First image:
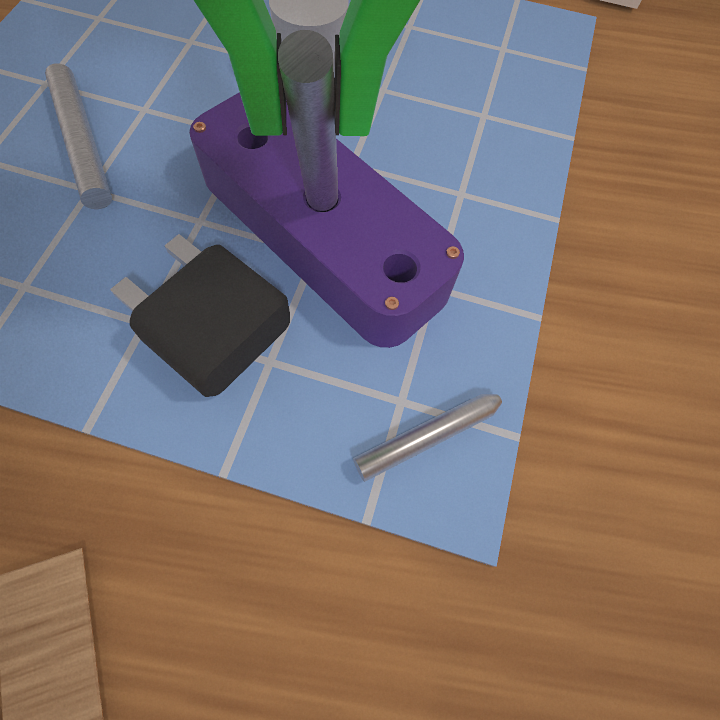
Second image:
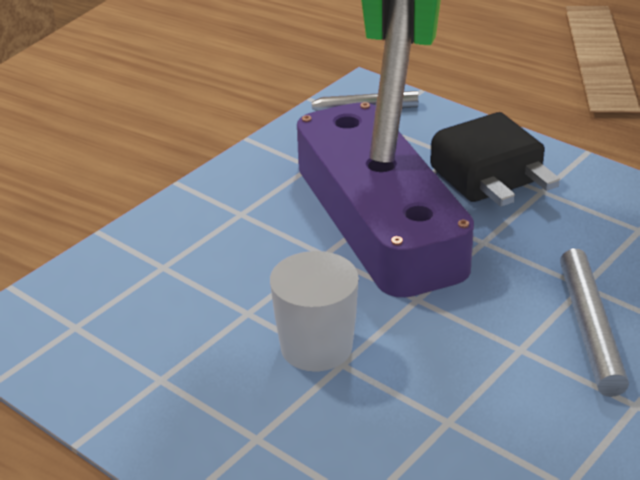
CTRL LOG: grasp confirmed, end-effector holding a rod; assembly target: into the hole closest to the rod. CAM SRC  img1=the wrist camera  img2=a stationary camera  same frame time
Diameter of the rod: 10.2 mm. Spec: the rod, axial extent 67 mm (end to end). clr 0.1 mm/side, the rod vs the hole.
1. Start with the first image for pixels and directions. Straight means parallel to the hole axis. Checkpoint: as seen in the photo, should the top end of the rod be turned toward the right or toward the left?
right
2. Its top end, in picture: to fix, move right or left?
right
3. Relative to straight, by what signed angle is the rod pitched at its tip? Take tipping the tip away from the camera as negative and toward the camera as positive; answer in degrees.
-20°
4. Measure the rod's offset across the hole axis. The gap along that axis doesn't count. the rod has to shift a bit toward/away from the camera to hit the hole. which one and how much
away, 1 mm
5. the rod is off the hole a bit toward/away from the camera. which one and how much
toward, 1 mm
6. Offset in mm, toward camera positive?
1 mm
